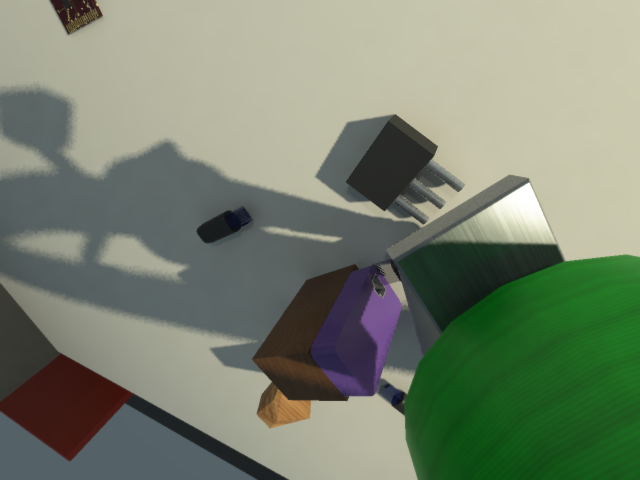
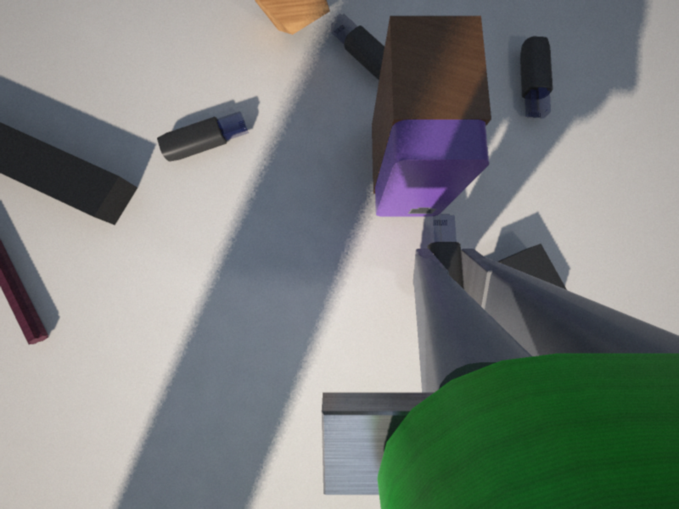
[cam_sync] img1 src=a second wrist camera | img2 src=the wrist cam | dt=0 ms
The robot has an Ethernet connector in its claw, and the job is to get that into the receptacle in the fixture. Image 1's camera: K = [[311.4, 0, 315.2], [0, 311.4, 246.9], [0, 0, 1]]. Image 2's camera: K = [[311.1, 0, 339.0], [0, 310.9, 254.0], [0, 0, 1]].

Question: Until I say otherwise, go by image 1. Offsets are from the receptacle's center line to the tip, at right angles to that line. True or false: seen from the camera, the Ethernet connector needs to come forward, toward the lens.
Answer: False

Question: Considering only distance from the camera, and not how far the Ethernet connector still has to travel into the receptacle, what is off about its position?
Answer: It is too close to the camera

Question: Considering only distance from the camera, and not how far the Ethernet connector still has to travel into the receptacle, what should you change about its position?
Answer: Move it farther from the camera

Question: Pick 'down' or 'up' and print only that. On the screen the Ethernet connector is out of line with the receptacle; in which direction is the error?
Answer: up

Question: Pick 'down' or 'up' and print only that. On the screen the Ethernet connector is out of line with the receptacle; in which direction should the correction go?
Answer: down

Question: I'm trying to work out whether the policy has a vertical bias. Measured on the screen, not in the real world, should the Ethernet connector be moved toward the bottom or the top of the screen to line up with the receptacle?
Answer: Bottom
